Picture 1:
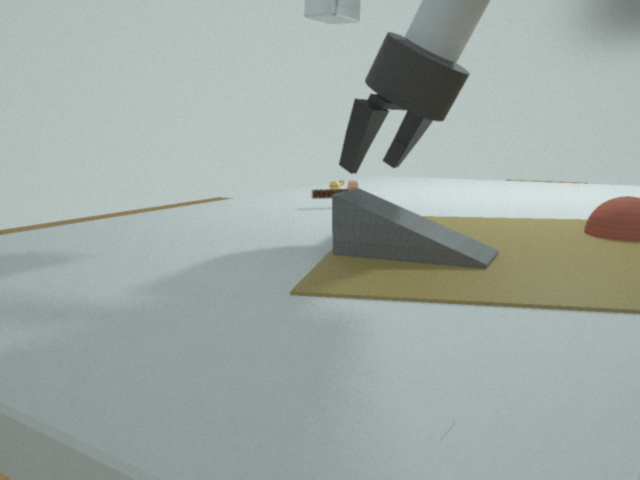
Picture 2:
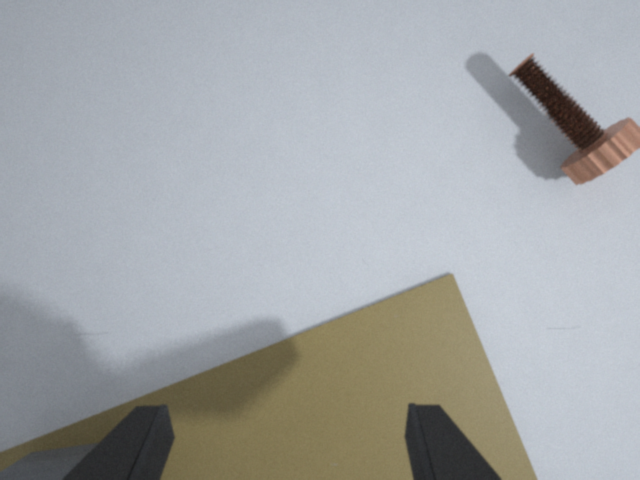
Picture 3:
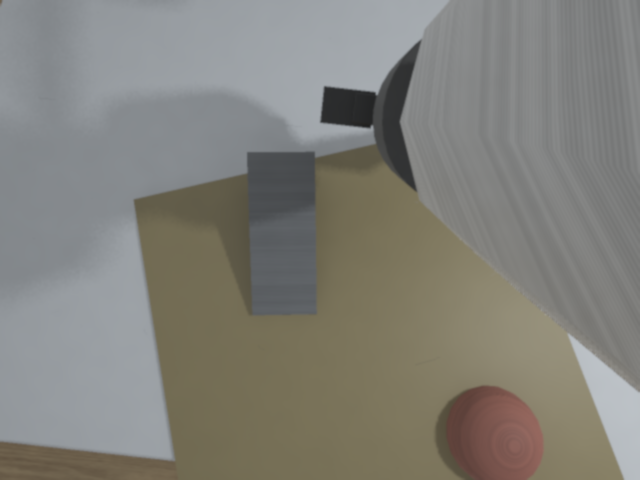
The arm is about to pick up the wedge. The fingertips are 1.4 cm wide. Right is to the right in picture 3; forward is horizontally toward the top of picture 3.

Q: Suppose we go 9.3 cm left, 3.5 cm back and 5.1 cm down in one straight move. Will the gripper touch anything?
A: Yes.
